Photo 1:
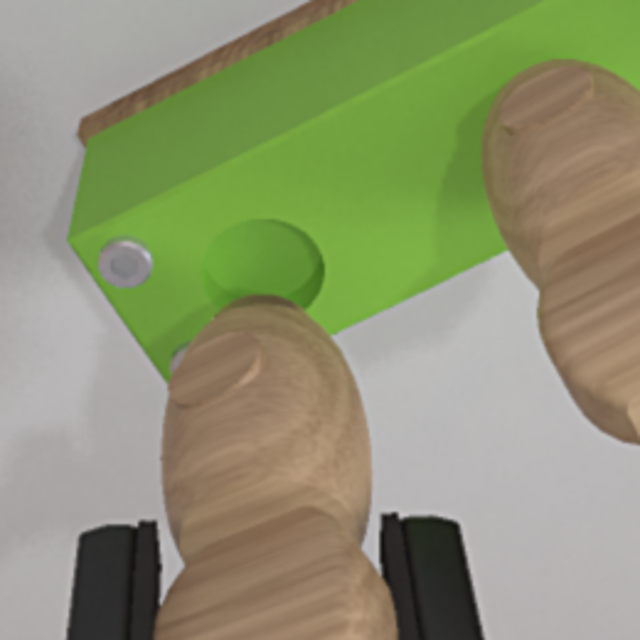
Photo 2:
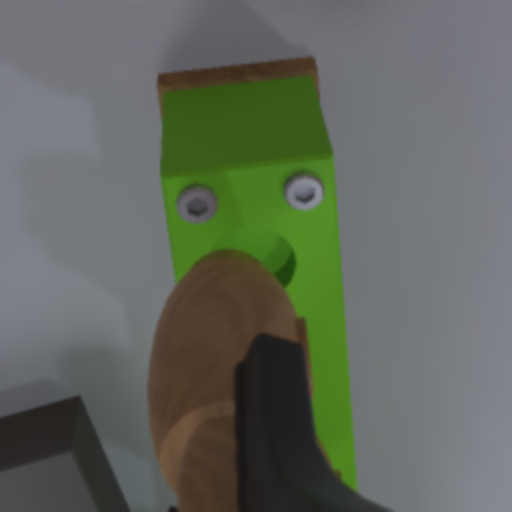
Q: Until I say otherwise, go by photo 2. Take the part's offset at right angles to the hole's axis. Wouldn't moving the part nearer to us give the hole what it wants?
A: No
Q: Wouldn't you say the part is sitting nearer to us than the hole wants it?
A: Yes
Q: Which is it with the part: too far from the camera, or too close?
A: Too close to the camera, 2.6 mm.
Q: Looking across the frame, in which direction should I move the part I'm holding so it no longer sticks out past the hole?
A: To the right.
